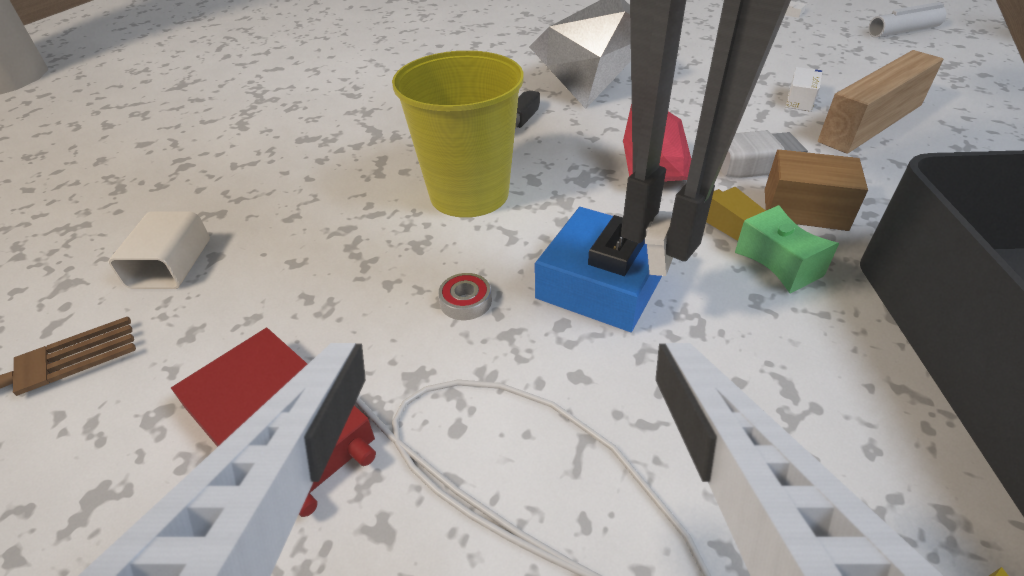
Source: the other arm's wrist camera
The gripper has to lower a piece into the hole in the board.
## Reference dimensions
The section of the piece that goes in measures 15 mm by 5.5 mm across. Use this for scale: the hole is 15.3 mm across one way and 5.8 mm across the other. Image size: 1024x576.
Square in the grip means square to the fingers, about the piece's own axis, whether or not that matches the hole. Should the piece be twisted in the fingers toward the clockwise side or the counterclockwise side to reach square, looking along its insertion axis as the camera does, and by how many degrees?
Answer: the clockwise side, 13 degrees

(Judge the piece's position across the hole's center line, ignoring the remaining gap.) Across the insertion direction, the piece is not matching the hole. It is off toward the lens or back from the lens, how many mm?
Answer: Toward the lens, 12.8 mm.

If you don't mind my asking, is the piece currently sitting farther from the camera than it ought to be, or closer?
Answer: closer

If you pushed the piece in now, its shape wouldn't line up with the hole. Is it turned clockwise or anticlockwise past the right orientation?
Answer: It's turned anticlockwise past it.

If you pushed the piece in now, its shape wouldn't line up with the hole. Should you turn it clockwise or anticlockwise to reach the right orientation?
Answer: Turn it clockwise.

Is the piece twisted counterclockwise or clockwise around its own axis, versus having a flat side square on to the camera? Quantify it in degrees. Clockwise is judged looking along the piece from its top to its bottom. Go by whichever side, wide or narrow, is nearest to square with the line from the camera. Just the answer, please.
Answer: 16 deg clockwise

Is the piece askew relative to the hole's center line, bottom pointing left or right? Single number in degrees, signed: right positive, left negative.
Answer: 12

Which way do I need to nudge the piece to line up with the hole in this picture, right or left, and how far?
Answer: Left, 16.1 mm

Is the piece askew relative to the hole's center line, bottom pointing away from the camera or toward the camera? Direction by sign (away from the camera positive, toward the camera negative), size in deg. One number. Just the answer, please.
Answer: -2

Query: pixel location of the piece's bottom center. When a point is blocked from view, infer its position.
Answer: [663, 262]

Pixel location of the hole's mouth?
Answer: [620, 236]

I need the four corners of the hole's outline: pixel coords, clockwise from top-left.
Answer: [620, 223], [634, 227], [619, 250], [604, 246]

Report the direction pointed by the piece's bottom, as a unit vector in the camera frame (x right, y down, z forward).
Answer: [0.22, 0.77, 0.60]

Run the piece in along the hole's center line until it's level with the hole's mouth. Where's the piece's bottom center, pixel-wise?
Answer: [662, 265]

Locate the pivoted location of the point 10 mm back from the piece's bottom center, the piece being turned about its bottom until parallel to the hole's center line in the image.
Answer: [667, 239]
